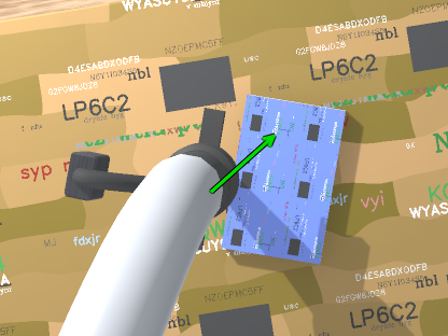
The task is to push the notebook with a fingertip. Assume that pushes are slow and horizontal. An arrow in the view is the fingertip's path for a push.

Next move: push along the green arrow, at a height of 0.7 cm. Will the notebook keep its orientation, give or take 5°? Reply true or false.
false
